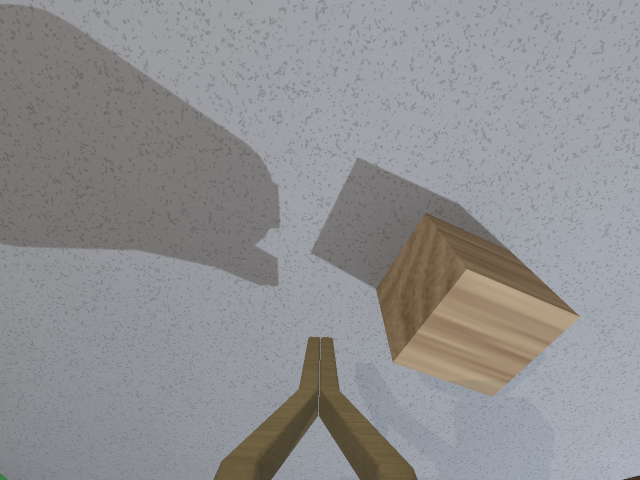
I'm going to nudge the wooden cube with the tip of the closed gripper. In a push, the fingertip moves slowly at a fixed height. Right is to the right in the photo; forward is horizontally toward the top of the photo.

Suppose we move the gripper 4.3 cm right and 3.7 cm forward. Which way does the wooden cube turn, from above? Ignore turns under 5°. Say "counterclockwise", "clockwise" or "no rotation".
clockwise

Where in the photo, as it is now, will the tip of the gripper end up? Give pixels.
[441, 278]

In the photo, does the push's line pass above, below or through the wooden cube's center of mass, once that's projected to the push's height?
Above it
